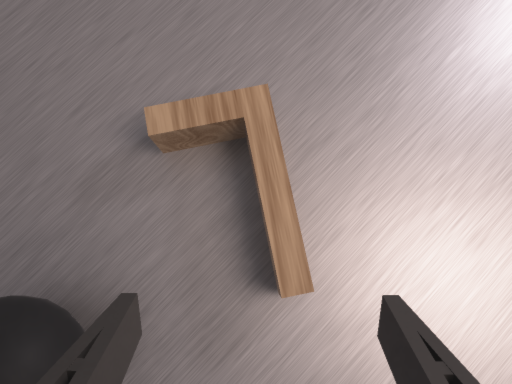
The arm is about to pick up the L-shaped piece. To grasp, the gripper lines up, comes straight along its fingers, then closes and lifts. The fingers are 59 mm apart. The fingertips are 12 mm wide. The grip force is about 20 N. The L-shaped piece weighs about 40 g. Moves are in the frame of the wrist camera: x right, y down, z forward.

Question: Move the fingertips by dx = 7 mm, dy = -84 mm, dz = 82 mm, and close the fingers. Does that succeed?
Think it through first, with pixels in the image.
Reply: Open fingertips: (209, 76) and (337, 76)
Their height above the table: 43 mm
Way in: clear.
Between the pads: nothing. They close 12 mm short of it.
Answer: No.
